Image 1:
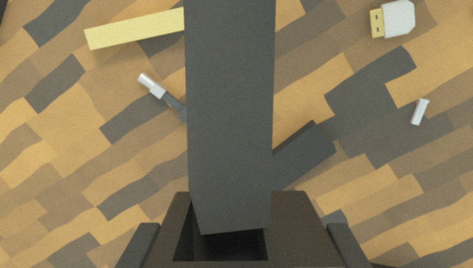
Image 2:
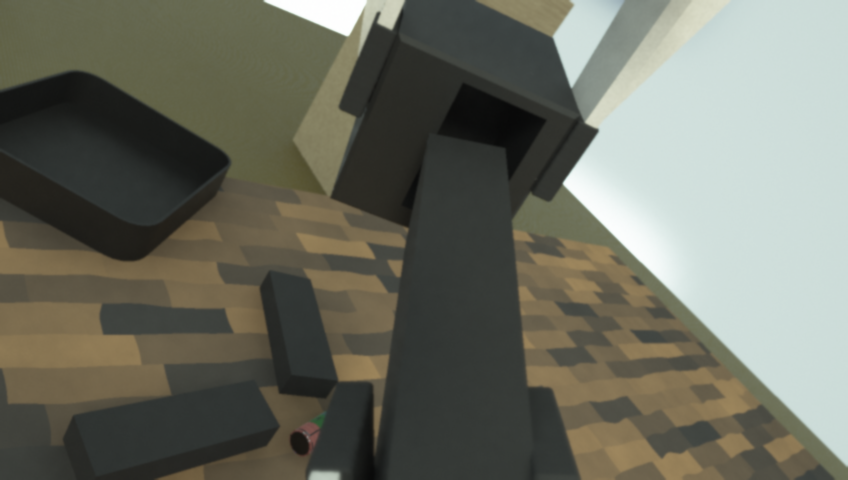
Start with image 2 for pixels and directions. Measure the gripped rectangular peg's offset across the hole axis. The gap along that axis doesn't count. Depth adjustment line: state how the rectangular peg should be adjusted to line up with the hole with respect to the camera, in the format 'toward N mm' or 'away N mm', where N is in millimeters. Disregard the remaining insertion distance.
toward 10.6 mm
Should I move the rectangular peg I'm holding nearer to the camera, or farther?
I should move it nearer.
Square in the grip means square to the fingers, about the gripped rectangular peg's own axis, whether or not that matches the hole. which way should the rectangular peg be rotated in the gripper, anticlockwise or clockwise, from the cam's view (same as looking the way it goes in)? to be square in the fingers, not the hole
anticlockwise
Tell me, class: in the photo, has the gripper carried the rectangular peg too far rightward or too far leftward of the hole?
It has carried it too far leftward.
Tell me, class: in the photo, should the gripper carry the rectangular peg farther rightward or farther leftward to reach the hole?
It should carry it farther rightward.
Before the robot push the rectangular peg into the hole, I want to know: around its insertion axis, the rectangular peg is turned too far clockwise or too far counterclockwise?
Too far counterclockwise
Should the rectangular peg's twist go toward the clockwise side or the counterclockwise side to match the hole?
clockwise
